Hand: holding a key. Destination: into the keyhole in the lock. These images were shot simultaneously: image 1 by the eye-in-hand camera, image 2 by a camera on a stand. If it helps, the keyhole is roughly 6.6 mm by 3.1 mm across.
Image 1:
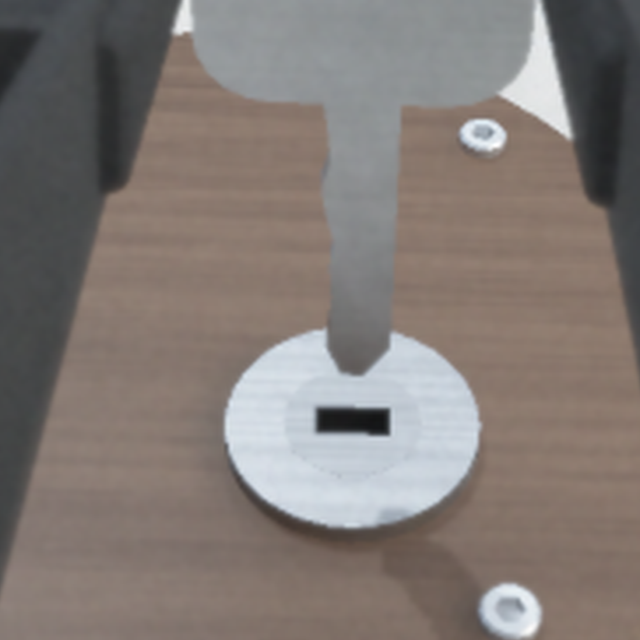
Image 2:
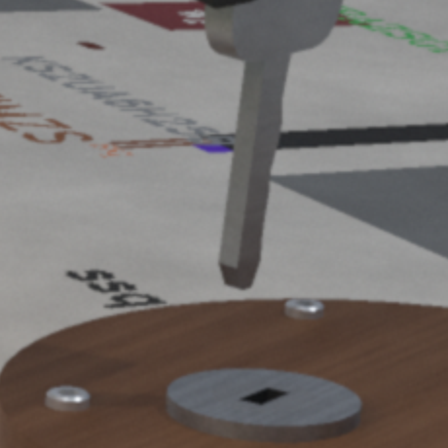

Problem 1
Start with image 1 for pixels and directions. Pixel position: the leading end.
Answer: (352, 364)
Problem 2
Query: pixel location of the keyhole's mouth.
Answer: (352, 421)
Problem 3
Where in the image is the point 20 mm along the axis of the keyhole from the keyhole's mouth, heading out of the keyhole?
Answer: (358, 254)
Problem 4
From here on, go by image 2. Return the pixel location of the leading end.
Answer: (238, 286)
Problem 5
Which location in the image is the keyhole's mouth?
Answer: (264, 396)
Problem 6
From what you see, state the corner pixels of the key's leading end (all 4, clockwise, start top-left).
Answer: (224, 284), (232, 281), (251, 287), (243, 290)
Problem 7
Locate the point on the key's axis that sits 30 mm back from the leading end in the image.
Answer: (273, 24)
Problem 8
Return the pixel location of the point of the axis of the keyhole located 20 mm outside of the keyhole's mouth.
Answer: (276, 224)
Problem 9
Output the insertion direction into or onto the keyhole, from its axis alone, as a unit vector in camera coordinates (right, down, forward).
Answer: [-0.08, 0.93, 0.37]
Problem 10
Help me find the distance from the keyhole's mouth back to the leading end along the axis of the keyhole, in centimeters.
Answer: 1.2 cm
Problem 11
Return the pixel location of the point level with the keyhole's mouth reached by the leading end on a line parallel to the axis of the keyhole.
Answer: (231, 388)
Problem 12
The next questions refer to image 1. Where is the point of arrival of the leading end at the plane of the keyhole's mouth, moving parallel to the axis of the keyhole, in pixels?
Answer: (349, 462)
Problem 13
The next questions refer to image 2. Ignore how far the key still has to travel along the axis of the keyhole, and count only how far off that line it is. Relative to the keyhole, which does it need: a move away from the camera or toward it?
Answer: toward
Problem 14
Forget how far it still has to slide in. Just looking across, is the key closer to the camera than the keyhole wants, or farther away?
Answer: farther away
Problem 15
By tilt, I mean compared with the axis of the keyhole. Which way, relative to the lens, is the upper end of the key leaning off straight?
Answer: Toward the lens
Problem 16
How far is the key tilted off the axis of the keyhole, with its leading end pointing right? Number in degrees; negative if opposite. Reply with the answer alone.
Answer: -4
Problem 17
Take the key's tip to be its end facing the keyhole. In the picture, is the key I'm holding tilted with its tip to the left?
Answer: Yes
